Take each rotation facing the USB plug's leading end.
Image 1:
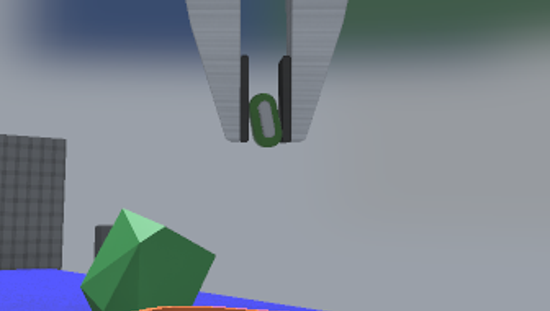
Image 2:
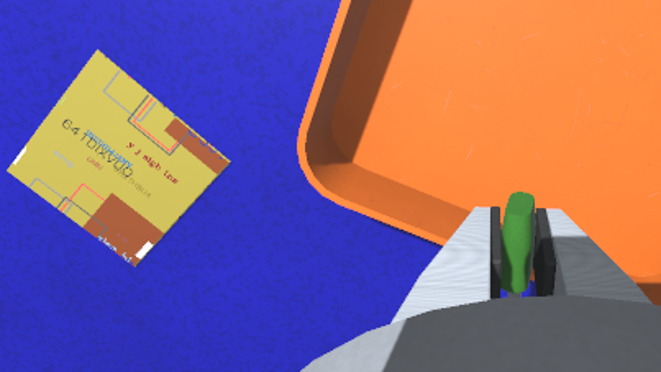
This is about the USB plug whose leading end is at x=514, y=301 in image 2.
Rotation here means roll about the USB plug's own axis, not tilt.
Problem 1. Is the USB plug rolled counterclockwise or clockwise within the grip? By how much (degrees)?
counterclockwise, 11°
